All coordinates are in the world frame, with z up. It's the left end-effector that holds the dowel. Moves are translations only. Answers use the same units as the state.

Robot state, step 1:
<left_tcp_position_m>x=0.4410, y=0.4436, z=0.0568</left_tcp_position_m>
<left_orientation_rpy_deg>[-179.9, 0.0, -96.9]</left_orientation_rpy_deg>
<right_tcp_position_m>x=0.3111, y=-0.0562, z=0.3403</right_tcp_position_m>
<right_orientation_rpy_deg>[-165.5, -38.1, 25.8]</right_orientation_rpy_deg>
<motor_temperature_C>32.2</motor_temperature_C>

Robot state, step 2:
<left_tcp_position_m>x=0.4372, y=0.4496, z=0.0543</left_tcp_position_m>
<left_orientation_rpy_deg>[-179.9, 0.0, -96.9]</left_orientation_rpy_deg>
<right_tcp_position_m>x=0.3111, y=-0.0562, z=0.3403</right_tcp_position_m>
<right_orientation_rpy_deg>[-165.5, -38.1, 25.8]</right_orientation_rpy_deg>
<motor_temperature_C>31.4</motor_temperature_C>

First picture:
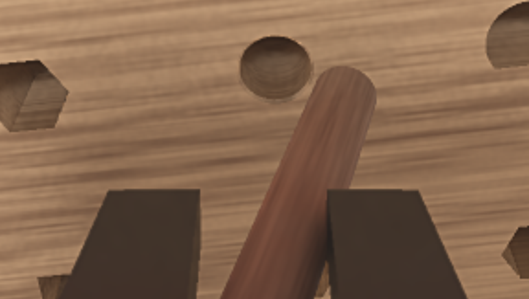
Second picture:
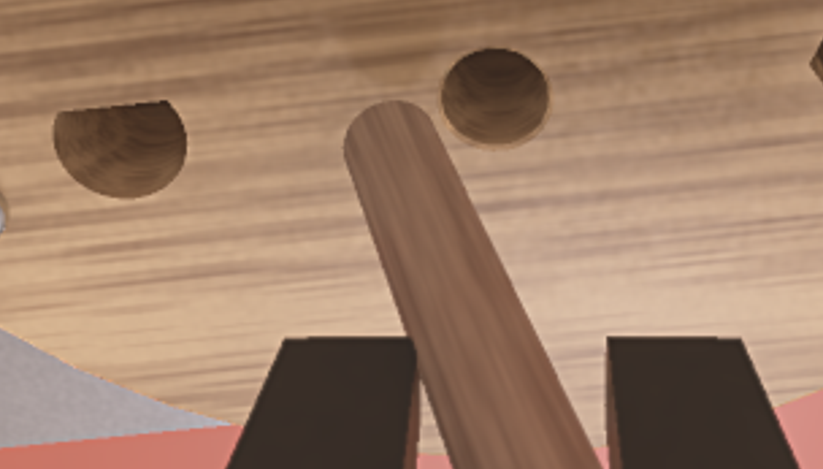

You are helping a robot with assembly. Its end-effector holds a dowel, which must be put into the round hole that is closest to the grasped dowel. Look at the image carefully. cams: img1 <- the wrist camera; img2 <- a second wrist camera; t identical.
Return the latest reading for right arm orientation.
[-165.5, -38.1, 25.8]

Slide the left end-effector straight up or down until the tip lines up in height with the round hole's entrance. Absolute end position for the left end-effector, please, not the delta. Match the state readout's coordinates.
x=0.4372, y=0.4496, z=0.0491

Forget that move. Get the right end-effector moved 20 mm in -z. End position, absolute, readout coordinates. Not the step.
x=0.3111, y=-0.0562, z=0.3203
